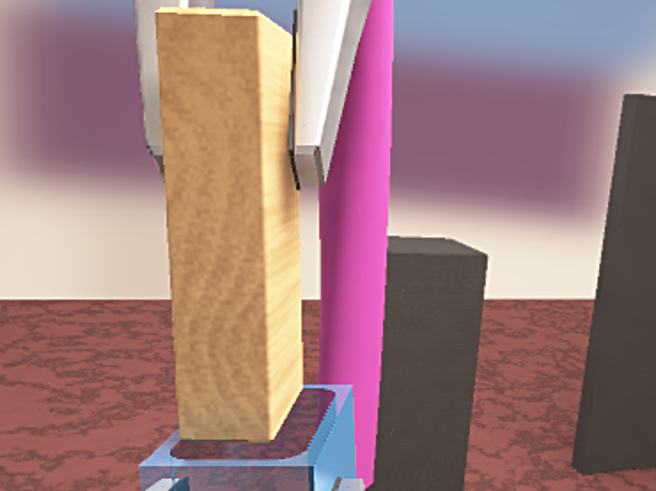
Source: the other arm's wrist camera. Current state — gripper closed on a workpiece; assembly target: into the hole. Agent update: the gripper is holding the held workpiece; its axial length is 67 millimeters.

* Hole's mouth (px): x=261, y=419
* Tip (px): x=247, y=414
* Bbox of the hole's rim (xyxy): [160, 388, 339, 459]
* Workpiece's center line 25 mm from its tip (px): x=242, y=277
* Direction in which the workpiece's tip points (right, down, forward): [-0.03, 0.98, 0.21]
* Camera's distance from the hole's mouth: 13.2 cm
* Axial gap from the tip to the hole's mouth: 0.4 mm
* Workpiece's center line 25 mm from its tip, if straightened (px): x=237, y=277
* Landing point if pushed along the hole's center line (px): x=247, y=416
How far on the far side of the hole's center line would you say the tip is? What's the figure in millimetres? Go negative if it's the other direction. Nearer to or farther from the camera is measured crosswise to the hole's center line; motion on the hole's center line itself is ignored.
2.1
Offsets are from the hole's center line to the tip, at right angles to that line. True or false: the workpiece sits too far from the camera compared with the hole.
True
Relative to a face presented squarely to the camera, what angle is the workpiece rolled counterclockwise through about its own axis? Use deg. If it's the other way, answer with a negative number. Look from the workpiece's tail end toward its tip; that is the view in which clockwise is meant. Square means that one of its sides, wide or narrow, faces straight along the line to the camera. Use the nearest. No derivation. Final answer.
-16
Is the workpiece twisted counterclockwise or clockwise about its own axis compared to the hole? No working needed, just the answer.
Counterclockwise
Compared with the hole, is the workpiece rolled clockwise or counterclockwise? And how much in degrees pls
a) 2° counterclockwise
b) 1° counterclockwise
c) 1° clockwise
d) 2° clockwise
a
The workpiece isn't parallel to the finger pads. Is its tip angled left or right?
Left
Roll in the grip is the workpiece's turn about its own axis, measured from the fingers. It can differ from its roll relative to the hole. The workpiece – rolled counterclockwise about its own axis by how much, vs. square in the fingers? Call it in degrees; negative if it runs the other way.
-5
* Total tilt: 2°
